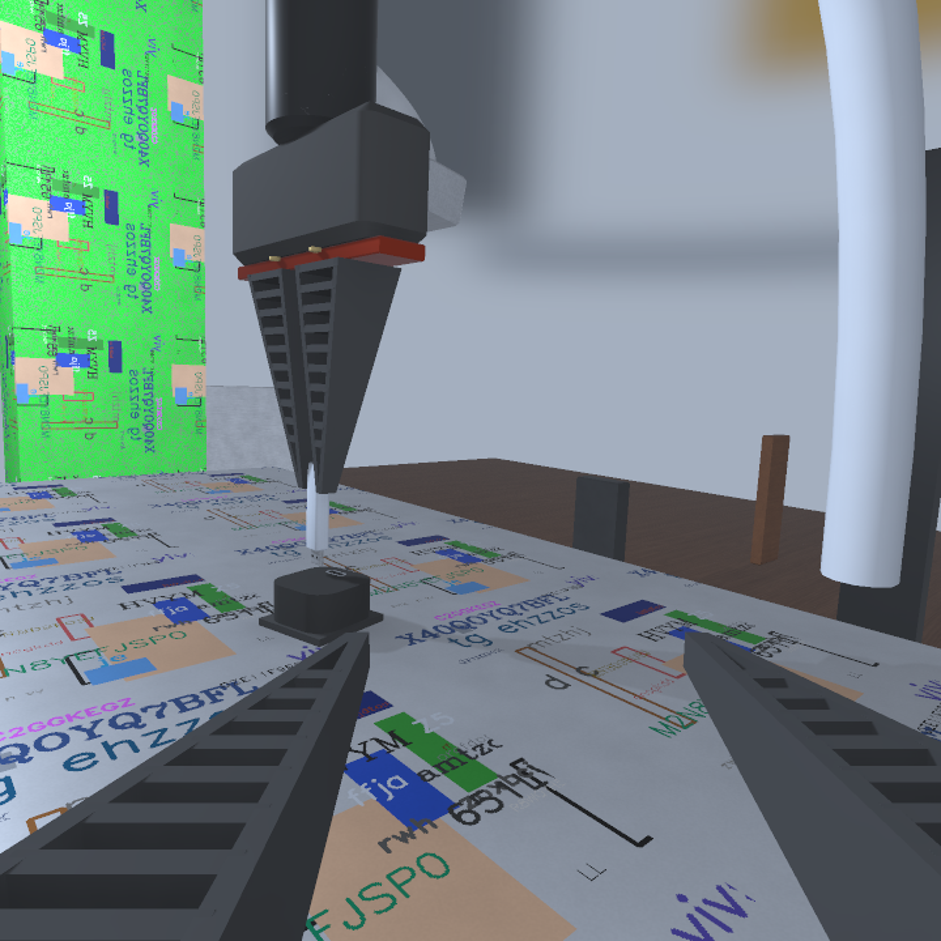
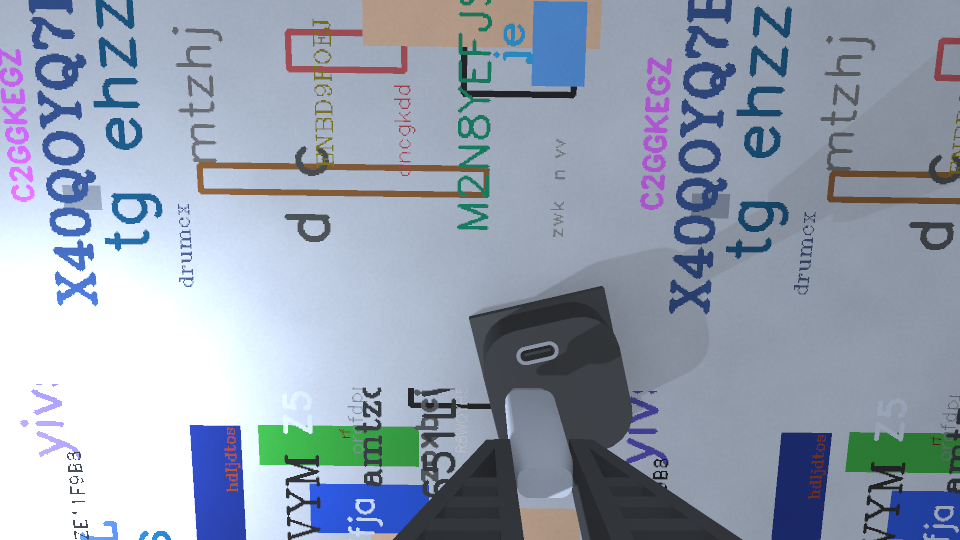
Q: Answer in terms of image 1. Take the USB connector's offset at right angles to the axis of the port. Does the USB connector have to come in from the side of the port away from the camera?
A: No

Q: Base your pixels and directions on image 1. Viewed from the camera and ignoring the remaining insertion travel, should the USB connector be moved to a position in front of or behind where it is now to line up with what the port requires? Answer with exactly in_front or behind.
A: behind

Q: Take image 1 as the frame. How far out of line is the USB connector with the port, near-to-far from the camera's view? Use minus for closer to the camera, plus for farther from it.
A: -1.9 mm

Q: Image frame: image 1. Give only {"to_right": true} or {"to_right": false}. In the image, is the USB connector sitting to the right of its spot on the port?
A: {"to_right": false}

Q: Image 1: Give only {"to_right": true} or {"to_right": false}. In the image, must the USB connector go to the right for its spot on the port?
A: {"to_right": true}

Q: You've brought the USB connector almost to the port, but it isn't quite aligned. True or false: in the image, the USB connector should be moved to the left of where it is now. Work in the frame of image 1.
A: False
